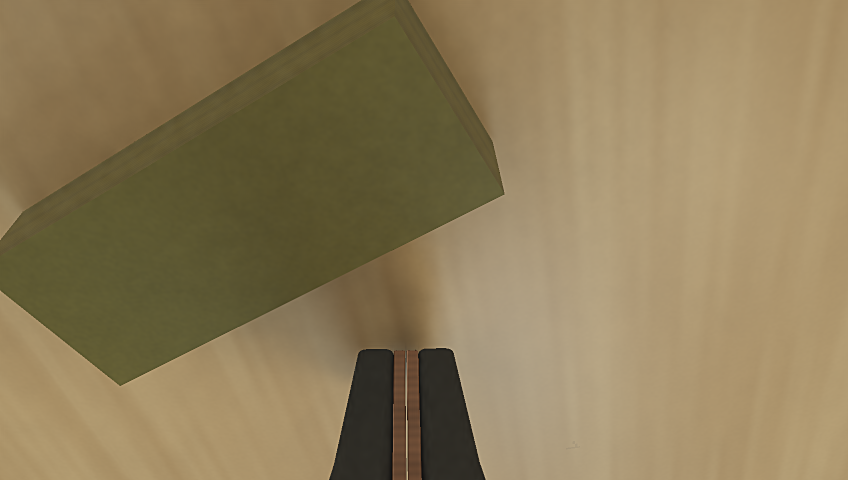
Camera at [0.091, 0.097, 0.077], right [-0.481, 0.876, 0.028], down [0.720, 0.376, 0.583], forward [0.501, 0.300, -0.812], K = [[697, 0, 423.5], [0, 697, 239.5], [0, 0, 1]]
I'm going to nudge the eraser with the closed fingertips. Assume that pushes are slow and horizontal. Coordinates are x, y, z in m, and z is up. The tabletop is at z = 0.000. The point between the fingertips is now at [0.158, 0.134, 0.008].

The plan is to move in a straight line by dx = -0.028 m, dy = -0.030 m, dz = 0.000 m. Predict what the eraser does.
It slides, and turns counterclockwise by about 40° (seen from above).

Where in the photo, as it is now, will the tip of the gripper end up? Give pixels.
[290, 159]

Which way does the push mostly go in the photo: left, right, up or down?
up

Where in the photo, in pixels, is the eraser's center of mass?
[243, 203]

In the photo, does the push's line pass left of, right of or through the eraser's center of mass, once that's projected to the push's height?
Right of it
